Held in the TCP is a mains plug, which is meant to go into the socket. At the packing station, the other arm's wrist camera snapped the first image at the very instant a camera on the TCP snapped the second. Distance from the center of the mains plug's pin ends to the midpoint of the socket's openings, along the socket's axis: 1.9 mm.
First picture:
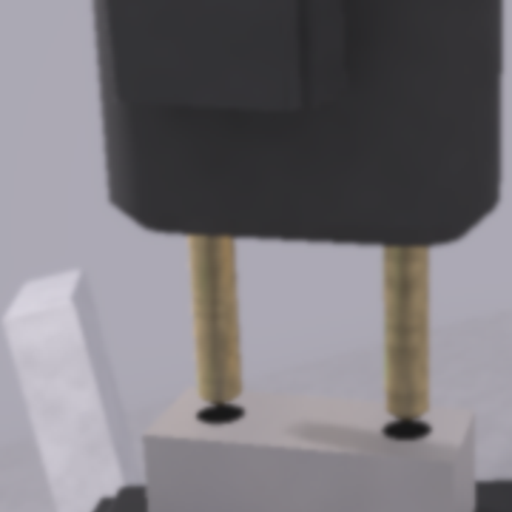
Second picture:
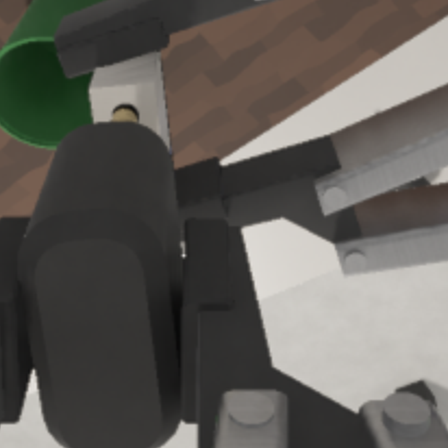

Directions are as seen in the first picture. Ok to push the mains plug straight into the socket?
Yes. It's lined up and straight, so slide it straight in.
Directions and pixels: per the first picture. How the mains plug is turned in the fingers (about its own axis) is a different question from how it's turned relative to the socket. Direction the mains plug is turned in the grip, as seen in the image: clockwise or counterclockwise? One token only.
counterclockwise
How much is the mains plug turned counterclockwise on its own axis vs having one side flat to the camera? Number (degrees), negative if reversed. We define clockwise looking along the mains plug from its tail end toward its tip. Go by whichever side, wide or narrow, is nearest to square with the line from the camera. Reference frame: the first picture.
-18
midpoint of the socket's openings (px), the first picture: (312, 421)
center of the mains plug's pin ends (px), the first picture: (312, 404)
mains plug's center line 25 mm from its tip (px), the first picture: (304, 154)
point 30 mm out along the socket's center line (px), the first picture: (301, 120)
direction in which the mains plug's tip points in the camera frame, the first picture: [0.00, 0.96, 0.28]
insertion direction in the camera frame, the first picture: [0.00, 0.96, 0.28]
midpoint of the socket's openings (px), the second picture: (131, 165)
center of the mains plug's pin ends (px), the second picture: (130, 169)
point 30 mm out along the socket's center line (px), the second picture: (117, 254)
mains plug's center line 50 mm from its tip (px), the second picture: (100, 347)
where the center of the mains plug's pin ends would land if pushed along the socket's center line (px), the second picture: (131, 164)
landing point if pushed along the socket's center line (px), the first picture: (313, 421)
